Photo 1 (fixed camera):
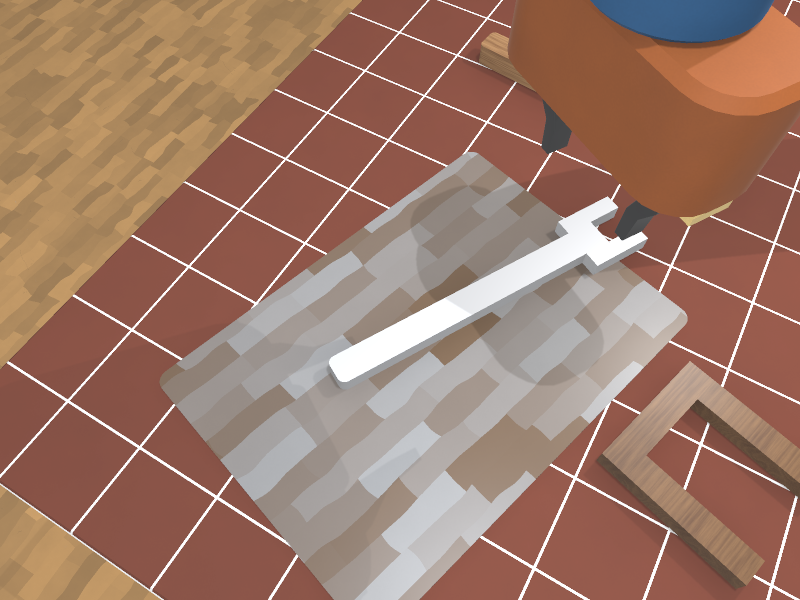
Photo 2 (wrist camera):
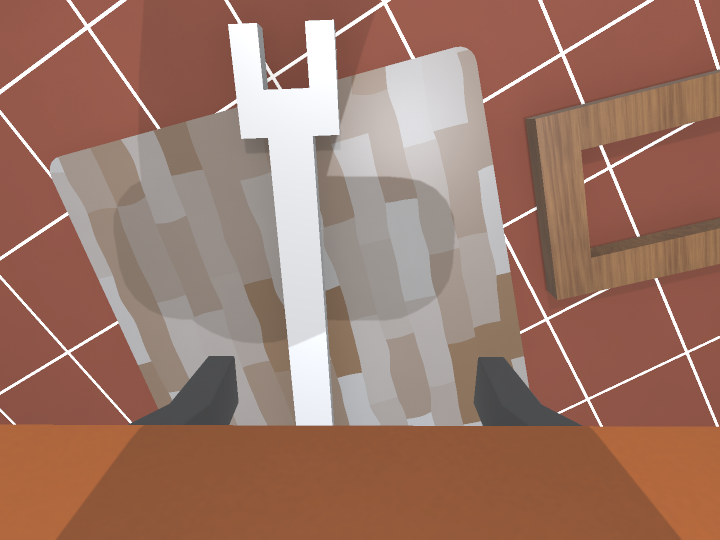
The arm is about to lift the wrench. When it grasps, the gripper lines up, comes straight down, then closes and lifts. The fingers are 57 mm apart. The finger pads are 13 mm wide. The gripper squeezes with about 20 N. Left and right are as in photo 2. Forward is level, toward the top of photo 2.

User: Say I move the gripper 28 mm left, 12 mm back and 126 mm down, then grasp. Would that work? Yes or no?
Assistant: Yes
